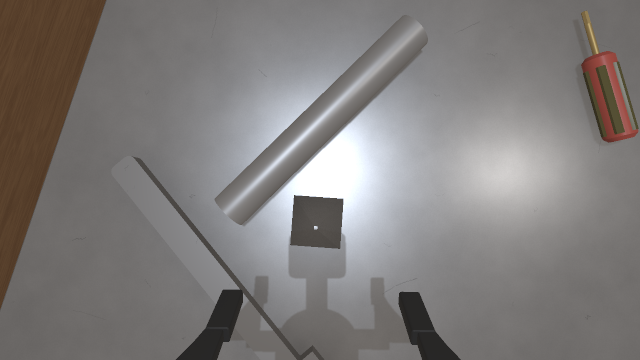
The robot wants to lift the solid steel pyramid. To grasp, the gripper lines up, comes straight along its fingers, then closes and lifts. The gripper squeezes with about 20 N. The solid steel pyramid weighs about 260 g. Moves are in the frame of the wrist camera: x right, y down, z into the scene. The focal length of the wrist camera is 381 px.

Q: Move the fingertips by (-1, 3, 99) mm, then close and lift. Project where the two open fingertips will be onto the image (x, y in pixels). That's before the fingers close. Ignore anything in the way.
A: (268, 258) and (368, 260)

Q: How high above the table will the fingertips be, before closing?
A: 13 mm

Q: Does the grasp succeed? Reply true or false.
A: false
